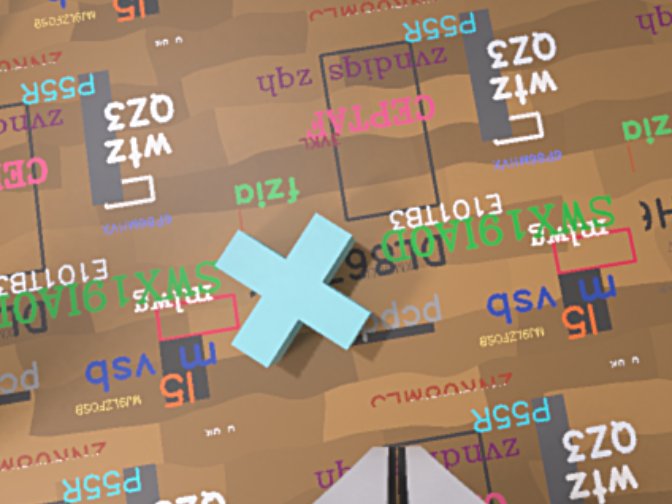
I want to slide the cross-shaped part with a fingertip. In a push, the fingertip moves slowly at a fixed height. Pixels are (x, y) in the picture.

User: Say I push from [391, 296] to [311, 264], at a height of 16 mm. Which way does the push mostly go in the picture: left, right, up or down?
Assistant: left

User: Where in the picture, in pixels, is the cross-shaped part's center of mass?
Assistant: [296, 289]

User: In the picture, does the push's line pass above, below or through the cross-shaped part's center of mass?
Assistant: Above it

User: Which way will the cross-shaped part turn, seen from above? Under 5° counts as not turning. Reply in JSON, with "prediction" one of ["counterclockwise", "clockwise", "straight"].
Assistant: {"prediction": "counterclockwise"}
